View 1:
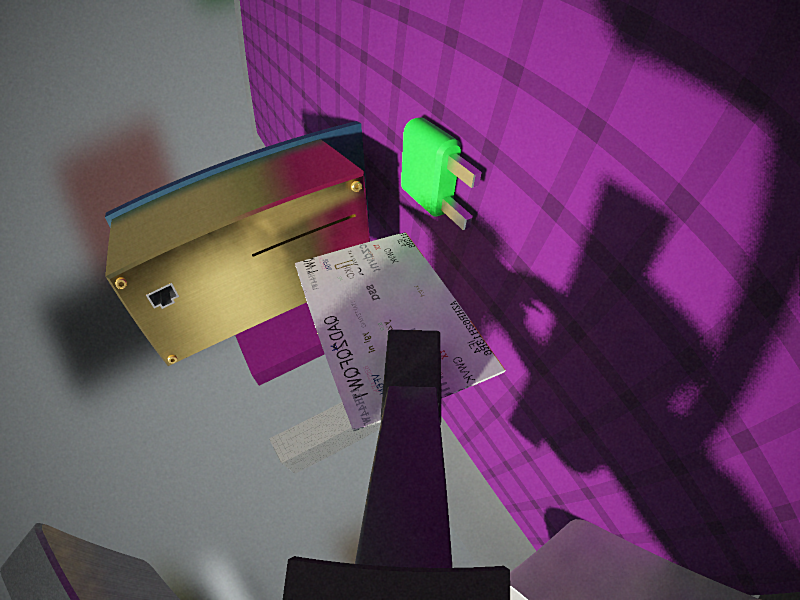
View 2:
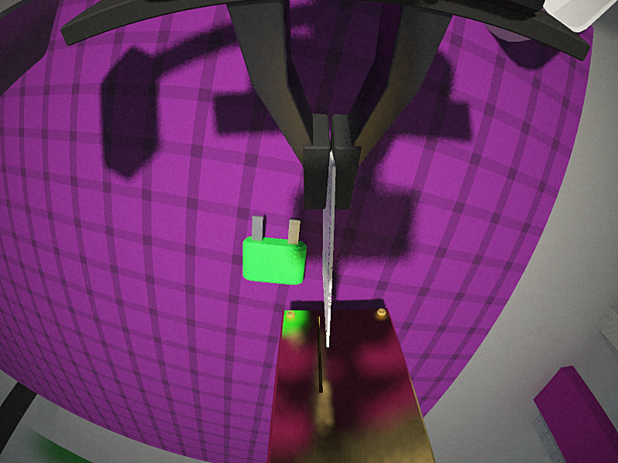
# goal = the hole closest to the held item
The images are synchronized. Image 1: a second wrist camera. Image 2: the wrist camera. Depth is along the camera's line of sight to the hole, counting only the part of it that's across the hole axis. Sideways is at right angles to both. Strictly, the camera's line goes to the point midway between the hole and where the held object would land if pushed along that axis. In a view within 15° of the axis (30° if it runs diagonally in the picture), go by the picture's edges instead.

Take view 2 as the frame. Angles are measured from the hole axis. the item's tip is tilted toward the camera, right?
no
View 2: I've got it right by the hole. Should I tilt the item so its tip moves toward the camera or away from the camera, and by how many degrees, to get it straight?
Tip toward the camera, 10°
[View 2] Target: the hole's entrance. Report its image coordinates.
(319, 350)
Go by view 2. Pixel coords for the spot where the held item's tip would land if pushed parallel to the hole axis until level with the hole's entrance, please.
(324, 330)
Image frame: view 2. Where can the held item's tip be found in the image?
(325, 304)
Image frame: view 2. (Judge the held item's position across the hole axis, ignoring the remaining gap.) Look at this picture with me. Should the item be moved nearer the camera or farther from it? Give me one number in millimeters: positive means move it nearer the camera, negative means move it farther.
+15 mm
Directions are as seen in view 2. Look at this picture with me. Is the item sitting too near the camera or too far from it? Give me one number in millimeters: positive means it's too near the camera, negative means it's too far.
-15 mm
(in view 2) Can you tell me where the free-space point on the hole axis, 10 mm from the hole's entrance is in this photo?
(319, 336)
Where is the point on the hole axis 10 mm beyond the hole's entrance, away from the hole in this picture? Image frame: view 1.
(313, 244)
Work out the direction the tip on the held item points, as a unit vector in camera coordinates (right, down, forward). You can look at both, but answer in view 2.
[0.02, 0.83, 0.56]
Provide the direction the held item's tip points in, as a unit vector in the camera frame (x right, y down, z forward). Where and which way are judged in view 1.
[-0.38, -0.65, 0.65]
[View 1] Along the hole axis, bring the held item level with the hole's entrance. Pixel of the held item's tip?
(334, 228)
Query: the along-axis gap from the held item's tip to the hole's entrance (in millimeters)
19 mm
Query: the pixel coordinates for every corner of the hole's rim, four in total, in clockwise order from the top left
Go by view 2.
(316, 317), (319, 317), (322, 391), (319, 391)
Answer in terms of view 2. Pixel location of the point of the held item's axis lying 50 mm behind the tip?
(327, 223)
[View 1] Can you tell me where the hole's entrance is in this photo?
(305, 234)
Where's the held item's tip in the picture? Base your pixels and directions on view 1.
(351, 247)
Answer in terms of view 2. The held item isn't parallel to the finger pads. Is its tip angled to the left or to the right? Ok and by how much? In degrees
right, 1°
